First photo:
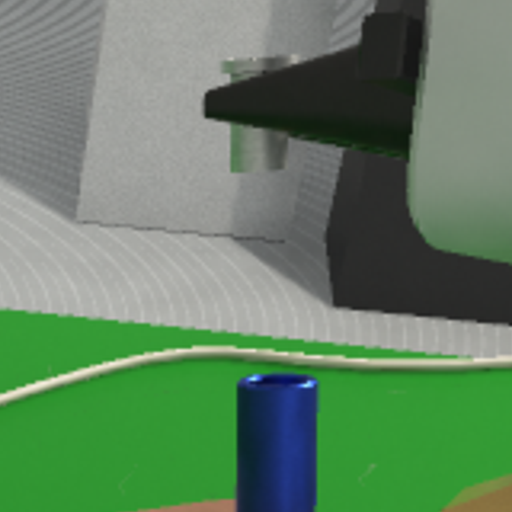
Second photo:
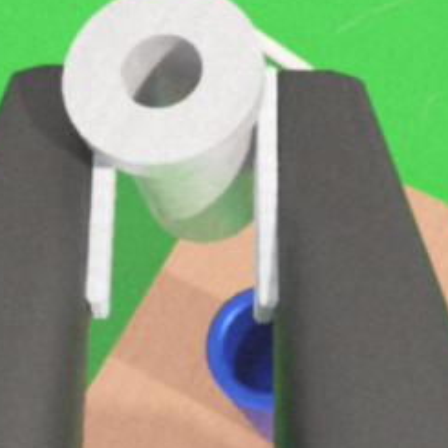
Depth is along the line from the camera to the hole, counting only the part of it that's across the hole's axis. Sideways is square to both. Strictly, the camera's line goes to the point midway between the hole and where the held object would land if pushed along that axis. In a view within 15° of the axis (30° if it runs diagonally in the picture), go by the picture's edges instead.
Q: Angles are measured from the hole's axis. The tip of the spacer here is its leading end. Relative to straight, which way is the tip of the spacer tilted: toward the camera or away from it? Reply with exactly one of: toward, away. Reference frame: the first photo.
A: toward
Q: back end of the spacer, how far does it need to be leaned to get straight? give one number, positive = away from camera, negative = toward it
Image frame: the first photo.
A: -2°
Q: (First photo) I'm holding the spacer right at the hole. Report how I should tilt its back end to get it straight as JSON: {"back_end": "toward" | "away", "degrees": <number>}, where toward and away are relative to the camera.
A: {"back_end": "toward", "degrees": 2}
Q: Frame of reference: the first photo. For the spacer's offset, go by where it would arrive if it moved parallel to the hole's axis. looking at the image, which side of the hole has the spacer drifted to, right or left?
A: left
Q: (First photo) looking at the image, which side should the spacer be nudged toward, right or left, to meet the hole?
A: right
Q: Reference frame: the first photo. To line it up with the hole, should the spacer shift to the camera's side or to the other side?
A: the camera's side
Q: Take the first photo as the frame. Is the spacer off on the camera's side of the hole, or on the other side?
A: the other side
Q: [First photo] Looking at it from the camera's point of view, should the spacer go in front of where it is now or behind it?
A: front
